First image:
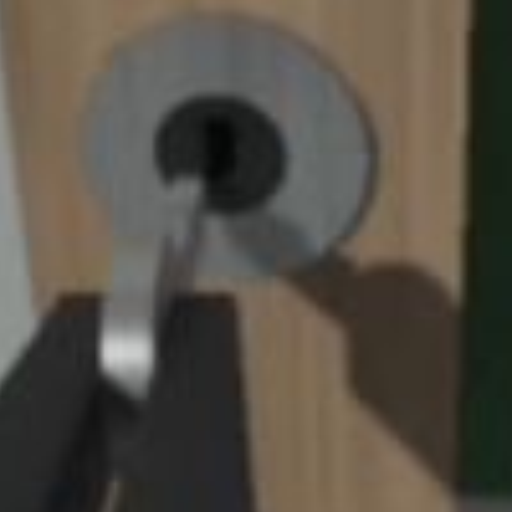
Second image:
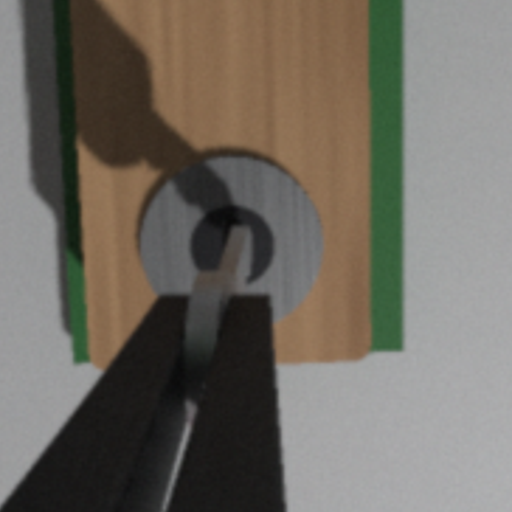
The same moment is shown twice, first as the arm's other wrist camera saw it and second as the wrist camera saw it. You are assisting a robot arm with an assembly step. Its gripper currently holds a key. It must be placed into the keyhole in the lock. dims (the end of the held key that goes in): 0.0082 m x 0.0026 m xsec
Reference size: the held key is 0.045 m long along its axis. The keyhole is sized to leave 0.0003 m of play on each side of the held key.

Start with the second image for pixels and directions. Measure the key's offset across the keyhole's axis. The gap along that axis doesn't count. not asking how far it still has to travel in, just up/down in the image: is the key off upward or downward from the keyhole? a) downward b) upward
b
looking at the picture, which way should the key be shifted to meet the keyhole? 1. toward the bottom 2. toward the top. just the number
1
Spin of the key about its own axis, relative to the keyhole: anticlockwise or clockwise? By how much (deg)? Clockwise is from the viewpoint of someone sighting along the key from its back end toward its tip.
0.0°
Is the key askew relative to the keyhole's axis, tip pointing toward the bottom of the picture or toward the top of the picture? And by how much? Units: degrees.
7.8° up
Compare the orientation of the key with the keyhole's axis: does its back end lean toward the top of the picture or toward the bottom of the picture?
Down
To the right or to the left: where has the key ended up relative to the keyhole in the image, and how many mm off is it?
To the right, 2.1 mm
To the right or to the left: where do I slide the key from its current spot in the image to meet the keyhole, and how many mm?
To the left, 2.1 mm
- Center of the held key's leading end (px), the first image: (192, 193)
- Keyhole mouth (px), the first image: (220, 155)
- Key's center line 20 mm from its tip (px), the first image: (168, 277)
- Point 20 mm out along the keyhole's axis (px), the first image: (185, 258)
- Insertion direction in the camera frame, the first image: [0.07, -0.40, 0.91]
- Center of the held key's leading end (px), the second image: (243, 243)
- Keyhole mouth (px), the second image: (232, 246)
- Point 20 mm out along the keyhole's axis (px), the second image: (225, 282)
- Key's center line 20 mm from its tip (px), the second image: (228, 298)
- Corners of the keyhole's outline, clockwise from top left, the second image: (221, 221), (241, 220), (243, 271), (223, 272)
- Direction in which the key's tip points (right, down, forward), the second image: [0.00, -0.28, 0.96]
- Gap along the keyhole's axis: 4.9 mm
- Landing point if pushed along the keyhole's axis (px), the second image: (244, 235)
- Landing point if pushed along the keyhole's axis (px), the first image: (200, 170)
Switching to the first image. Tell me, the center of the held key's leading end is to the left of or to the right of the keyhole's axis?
Left
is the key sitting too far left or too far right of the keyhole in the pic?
too far left
